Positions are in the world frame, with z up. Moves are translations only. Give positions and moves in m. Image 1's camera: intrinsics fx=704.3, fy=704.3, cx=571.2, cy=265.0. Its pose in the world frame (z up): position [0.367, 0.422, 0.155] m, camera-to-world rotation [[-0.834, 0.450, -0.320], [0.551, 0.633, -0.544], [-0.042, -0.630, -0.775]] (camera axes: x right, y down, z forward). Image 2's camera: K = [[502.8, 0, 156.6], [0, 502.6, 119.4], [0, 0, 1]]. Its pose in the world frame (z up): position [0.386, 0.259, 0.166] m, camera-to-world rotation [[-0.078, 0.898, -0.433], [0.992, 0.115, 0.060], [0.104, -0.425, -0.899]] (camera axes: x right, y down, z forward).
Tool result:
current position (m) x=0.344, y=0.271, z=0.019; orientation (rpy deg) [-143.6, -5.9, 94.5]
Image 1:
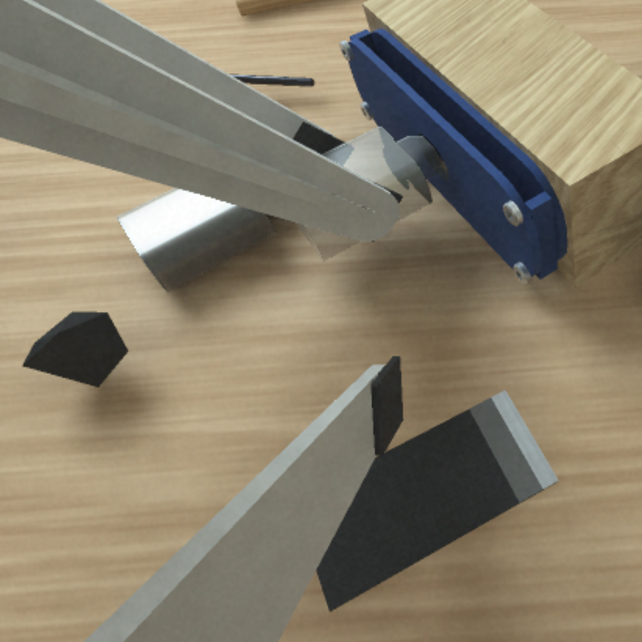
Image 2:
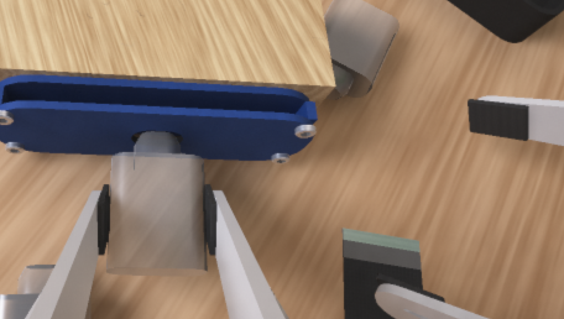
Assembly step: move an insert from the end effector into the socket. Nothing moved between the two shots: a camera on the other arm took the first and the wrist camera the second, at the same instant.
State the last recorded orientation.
[-143.6, -5.9, 94.5]

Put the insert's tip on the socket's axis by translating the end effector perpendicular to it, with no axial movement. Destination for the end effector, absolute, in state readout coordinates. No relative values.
x=0.344, y=0.271, z=0.017
